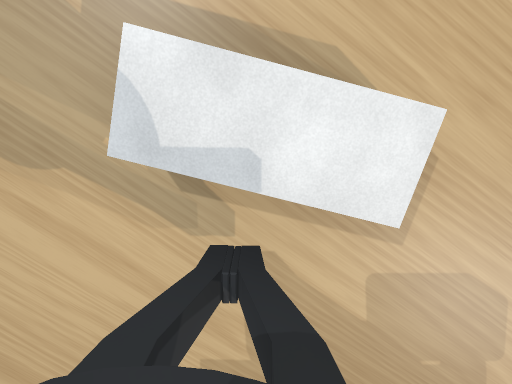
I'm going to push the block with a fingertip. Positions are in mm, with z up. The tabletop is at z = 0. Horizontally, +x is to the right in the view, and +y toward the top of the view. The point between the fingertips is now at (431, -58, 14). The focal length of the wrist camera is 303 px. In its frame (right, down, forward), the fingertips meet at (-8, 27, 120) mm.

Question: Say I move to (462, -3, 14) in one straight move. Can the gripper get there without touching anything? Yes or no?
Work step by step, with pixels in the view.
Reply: Path of the gripper's tip: (235, 258) to (320, 117)
Height above the table: 14 mm to 14 mm
After 27 mm, a finger hits the block at (310, 204).
Answer: No

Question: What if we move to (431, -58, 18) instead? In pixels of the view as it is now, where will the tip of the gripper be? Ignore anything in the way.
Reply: (234, 262)

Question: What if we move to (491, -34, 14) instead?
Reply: (391, 202)

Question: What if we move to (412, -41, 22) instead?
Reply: (177, 225)

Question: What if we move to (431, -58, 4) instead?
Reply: (235, 248)

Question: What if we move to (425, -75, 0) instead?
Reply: (225, 277)

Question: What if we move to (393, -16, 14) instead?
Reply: (126, 153)
